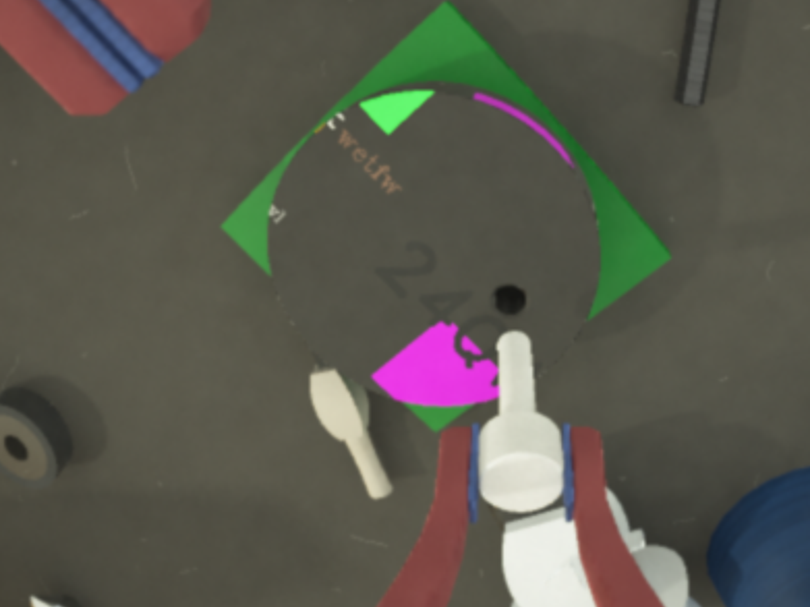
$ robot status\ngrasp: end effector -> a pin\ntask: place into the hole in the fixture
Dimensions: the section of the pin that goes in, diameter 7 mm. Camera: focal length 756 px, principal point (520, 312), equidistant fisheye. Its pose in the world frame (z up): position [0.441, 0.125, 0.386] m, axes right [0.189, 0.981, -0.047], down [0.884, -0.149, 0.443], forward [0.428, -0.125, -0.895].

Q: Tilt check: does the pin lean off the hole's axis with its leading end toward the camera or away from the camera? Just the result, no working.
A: Toward
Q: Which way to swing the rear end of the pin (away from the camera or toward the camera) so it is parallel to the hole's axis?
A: Toward
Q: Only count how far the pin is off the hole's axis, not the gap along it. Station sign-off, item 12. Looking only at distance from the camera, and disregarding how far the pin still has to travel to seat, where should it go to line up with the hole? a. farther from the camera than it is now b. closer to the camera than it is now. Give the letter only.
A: b
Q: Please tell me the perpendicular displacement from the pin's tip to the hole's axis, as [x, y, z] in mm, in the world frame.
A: [-6.0, -0.5, 0.0]
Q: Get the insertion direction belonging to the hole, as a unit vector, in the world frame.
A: [0.00, 0.00, -1.00]
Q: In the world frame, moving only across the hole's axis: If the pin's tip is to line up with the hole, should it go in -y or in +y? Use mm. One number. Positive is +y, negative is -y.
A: -0.5
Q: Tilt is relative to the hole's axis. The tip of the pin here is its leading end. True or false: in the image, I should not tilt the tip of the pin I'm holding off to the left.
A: True
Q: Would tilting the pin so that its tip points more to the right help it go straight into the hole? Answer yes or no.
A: yes
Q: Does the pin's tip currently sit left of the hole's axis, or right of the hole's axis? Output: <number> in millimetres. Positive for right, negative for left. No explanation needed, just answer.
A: 2.3
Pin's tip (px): (514, 344)
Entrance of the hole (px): (509, 301)
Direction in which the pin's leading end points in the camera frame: [-0.04, -0.56, 0.83]
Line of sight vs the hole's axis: 26°
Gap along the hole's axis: 10.2 mm
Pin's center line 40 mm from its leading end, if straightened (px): (501, 452)
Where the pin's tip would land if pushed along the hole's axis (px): (516, 323)
